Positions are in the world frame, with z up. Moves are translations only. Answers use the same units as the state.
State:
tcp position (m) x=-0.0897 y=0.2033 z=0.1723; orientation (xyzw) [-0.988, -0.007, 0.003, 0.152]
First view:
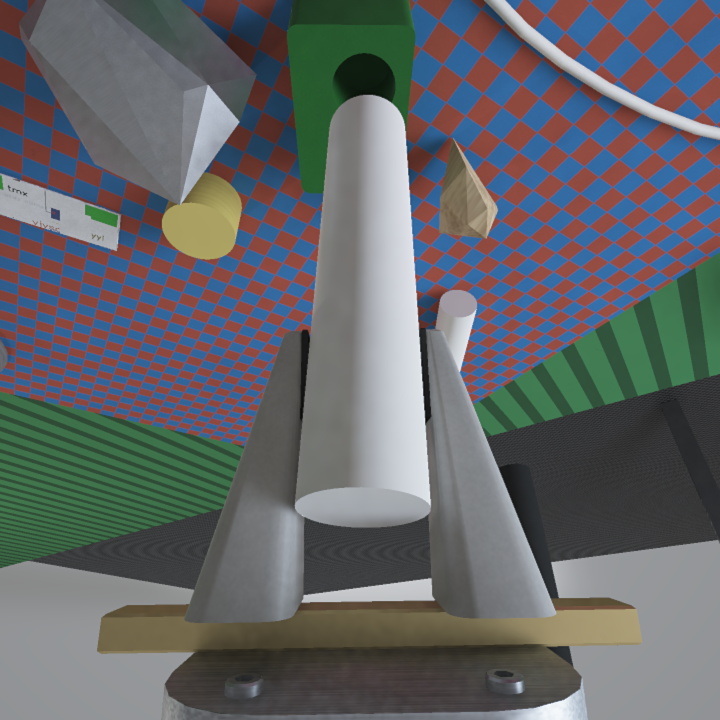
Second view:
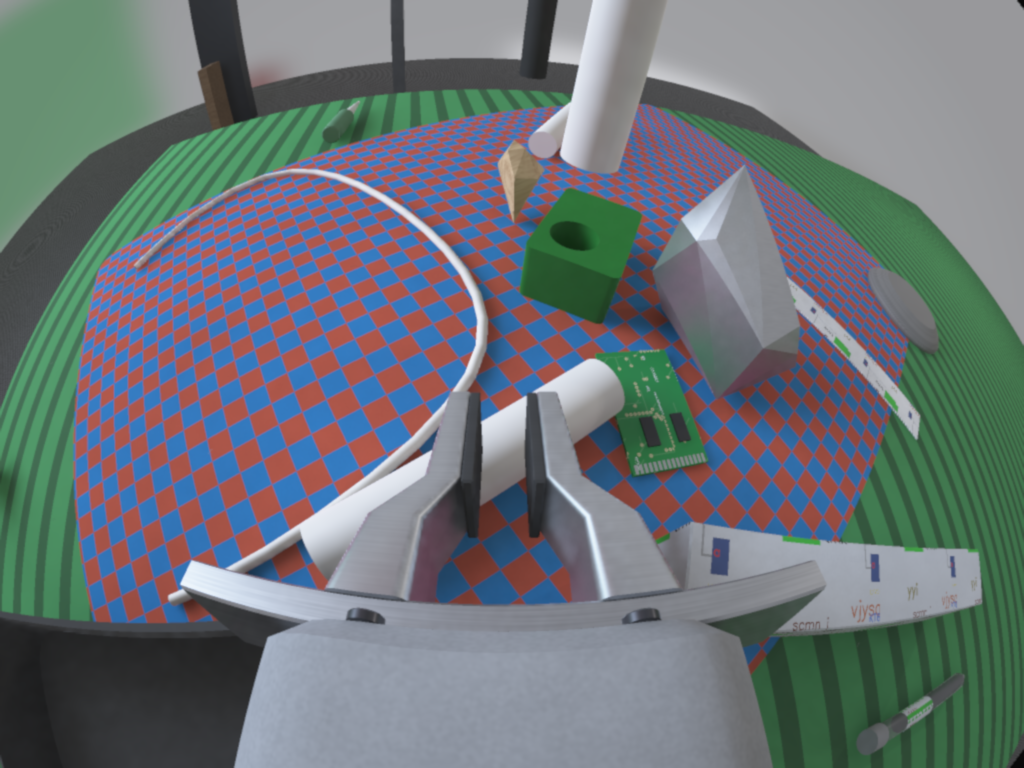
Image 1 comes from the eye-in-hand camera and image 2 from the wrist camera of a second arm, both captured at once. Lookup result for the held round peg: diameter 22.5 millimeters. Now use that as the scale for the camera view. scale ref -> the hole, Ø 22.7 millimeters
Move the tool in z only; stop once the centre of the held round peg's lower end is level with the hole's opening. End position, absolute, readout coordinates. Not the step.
x=-0.0897 y=0.2033 z=0.1324
